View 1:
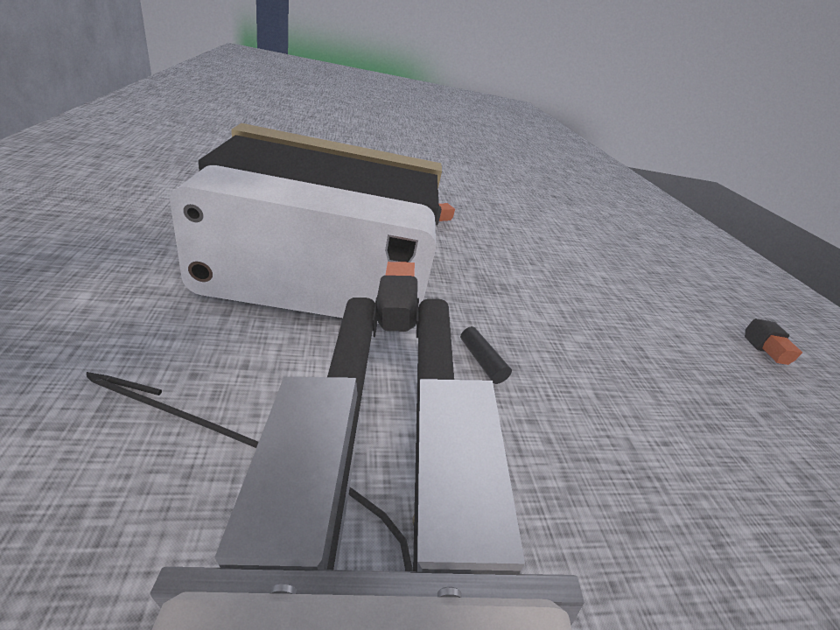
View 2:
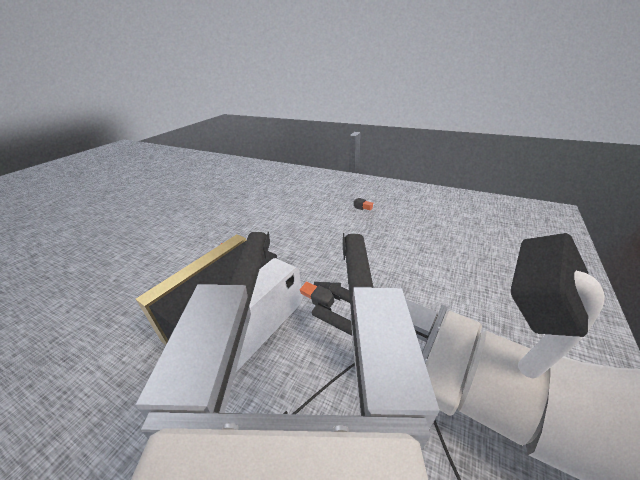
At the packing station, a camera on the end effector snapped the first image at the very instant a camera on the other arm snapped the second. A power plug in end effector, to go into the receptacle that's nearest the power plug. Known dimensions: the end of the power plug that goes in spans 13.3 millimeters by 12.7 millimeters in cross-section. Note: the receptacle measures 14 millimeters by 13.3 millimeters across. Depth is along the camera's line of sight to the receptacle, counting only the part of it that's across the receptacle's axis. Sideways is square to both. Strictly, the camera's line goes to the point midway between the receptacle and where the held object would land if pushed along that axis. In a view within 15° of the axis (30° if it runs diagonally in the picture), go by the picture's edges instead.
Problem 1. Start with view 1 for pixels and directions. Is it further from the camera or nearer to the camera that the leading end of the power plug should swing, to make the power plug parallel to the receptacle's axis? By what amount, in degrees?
further, 1°
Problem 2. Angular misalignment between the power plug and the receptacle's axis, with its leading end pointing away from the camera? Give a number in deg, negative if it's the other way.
-1
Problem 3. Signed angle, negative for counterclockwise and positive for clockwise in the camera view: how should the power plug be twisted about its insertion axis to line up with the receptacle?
10°
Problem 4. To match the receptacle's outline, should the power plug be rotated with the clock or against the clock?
with
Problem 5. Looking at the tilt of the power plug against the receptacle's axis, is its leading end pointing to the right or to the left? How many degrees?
right, 1°
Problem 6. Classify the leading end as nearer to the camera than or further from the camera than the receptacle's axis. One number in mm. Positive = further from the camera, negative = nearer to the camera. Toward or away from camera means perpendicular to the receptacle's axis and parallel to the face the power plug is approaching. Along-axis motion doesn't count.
3
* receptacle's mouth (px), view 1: x=400, y=250
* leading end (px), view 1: x=401, y=273
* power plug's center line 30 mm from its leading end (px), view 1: x=397, y=308
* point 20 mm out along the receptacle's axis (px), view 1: x=398, y=269
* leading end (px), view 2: x=303, y=288
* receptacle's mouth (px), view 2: x=290, y=281
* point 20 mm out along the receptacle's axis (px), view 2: x=303, y=288
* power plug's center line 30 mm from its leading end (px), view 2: x=325, y=299
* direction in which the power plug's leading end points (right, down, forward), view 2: [-0.82, -0.31, 0.48]
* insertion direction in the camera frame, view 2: [-0.82, -0.30, 0.48]
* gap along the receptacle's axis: 18 mm
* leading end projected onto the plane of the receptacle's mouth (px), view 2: x=291, y=282
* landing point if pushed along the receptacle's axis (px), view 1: x=403, y=255
